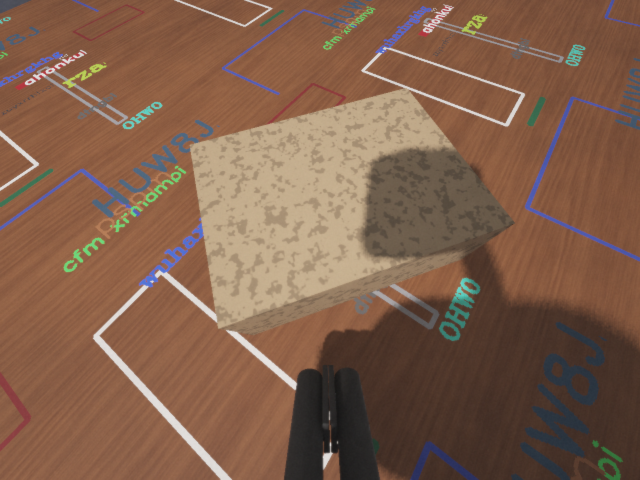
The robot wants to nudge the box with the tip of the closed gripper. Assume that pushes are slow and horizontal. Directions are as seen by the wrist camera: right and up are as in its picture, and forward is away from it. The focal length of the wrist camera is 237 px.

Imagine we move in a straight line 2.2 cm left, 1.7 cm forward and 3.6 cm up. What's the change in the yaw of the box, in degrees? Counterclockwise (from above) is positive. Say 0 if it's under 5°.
-17

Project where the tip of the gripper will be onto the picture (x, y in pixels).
[276, 267]

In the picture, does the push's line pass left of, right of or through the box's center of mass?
Left of it
